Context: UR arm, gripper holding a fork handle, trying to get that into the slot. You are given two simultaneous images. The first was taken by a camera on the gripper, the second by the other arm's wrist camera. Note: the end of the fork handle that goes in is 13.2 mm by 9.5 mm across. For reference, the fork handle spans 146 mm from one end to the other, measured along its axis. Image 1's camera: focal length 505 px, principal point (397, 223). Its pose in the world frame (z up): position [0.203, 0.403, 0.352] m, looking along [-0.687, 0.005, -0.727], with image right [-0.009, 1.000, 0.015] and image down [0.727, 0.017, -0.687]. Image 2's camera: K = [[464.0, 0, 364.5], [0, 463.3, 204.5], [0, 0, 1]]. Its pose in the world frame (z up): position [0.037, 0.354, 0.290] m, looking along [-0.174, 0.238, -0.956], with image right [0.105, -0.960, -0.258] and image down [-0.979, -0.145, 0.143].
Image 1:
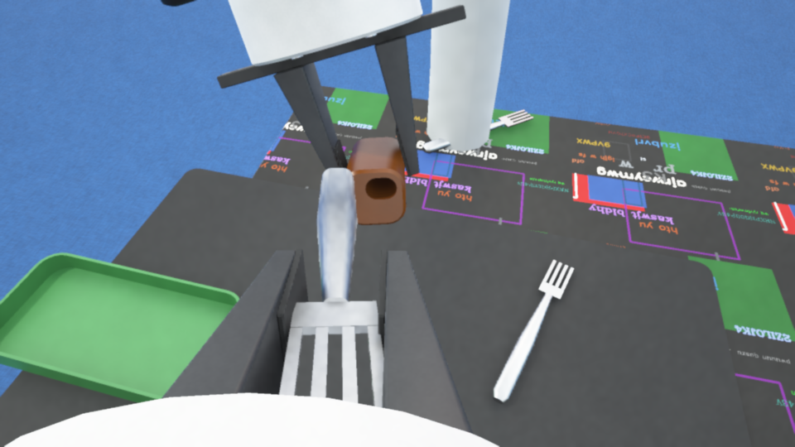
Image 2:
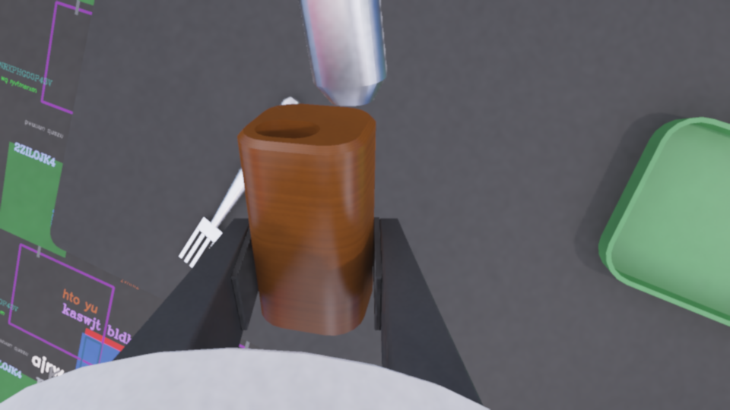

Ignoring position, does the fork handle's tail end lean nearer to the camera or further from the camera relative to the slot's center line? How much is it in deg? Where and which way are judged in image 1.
nearer, 6°
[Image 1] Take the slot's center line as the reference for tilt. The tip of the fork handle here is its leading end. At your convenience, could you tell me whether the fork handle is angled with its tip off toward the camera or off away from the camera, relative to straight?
Away
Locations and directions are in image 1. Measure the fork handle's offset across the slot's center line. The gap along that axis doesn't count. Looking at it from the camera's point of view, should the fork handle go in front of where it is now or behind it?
behind
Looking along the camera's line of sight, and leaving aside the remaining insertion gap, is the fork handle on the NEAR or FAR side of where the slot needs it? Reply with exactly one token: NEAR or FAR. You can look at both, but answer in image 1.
NEAR
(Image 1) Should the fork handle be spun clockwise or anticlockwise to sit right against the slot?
anticlockwise
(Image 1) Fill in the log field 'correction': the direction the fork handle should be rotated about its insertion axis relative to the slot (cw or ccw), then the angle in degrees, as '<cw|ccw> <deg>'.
ccw 6
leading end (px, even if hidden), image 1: (337, 176)
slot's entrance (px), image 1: (381, 188)
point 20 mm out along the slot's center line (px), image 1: (379, 206)
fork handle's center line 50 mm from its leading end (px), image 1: (337, 217)
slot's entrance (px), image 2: (287, 128)
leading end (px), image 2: (352, 99)
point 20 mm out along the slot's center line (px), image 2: (279, 32)
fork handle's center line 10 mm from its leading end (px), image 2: (345, 42)
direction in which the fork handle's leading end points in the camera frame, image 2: [0.12, 0.83, 0.54]
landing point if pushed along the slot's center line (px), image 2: (353, 156)
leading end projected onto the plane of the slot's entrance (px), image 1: (340, 167)
